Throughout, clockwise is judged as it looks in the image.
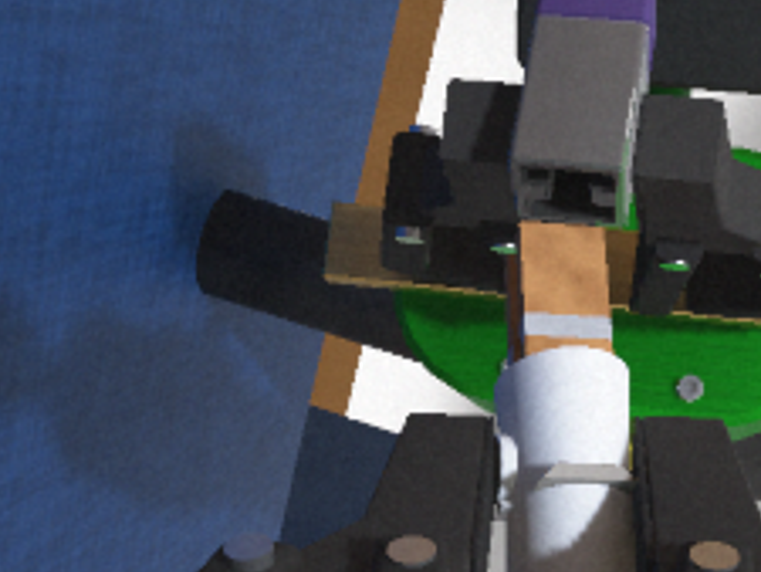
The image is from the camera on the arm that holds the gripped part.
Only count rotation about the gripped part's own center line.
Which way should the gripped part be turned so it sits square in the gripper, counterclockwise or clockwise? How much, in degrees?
counterclockwise, 13°
